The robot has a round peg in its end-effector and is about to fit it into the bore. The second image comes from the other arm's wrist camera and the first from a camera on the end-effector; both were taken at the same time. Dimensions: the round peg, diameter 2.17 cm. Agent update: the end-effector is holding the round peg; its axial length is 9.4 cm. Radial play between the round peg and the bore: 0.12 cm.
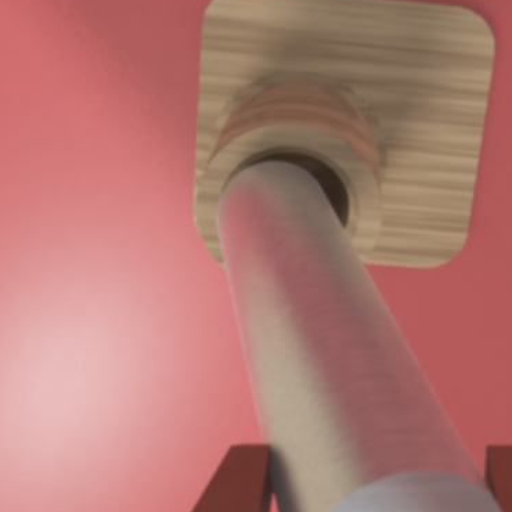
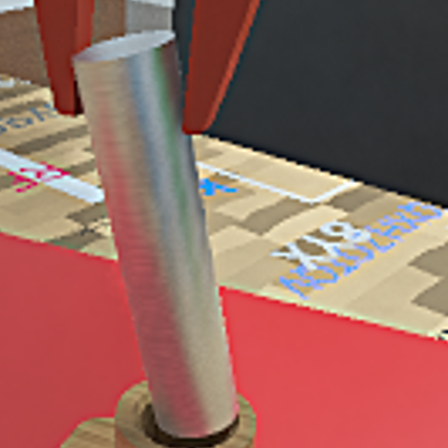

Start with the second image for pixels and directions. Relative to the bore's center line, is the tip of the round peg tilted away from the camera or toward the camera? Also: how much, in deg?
toward, 1°

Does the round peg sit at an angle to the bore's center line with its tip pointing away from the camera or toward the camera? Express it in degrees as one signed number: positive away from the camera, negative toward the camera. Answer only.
-1

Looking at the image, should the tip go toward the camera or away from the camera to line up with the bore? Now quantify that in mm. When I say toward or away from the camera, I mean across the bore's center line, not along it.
away, 1.7 mm

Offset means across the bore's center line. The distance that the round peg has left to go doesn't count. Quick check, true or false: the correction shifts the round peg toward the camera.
False

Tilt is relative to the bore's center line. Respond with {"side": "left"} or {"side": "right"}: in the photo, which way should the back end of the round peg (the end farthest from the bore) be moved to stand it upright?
{"side": "right"}

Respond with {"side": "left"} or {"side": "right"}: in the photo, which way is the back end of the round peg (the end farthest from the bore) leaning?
{"side": "left"}
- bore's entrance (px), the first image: [289, 212]
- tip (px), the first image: [271, 213]
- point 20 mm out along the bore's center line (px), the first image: [281, 258]
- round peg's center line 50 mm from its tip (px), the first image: [320, 342]
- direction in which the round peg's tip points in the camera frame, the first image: [-0.24, -0.26, 0.93]
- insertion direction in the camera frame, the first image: [-0.02, -0.30, 0.95]
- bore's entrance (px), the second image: [185, 415]
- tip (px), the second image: [196, 411]
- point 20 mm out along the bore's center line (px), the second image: [190, 352]
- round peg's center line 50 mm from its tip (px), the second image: [161, 238]
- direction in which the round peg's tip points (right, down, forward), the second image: [0.23, 0.85, 0.47]
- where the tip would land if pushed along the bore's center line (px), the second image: [195, 420]
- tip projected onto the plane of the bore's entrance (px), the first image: [273, 207]

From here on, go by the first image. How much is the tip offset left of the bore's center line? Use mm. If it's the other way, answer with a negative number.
3.3
